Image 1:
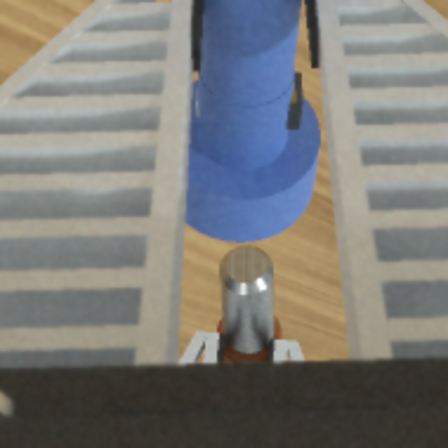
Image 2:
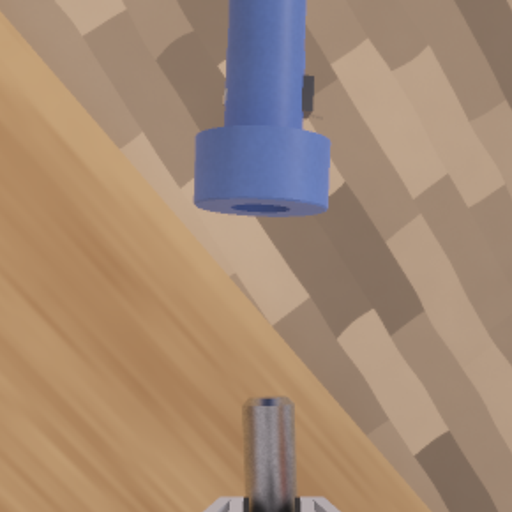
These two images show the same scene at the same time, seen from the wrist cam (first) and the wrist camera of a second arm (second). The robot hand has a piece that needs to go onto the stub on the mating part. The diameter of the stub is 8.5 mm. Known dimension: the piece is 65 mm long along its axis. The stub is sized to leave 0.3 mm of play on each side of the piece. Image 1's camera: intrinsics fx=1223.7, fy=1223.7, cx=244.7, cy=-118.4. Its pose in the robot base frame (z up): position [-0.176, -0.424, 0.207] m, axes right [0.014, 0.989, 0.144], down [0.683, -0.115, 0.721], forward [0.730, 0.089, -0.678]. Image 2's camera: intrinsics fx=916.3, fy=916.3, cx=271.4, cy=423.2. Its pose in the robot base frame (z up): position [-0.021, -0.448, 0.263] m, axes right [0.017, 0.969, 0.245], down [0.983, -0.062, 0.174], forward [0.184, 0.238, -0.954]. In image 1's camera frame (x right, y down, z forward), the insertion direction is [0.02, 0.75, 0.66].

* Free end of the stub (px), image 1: [246, 265]
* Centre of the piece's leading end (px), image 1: [238, 176]
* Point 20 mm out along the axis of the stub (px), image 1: [243, 189]
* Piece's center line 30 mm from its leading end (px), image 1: [249, 31]
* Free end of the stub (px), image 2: [267, 396]
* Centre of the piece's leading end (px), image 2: [260, 208]
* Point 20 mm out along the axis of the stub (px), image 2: [262, 270]
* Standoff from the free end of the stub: 29.1 mm
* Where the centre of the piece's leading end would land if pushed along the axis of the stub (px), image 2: [267, 398]
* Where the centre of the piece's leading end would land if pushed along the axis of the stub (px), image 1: [243, 289]
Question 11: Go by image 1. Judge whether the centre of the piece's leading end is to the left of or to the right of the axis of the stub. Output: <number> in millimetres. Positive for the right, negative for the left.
-0.5
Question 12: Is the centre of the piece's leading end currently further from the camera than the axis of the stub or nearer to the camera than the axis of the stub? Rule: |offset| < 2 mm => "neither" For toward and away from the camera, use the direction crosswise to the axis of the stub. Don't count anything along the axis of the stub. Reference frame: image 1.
Nearer
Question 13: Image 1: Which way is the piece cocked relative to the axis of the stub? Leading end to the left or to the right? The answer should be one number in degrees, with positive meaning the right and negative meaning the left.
-4
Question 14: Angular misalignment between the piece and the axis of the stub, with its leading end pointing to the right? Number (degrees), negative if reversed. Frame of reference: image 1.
-4
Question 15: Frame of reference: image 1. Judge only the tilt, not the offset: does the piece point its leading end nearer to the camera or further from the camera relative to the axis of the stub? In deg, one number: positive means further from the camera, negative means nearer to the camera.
+1
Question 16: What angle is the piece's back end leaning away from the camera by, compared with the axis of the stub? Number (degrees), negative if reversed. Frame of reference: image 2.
-1
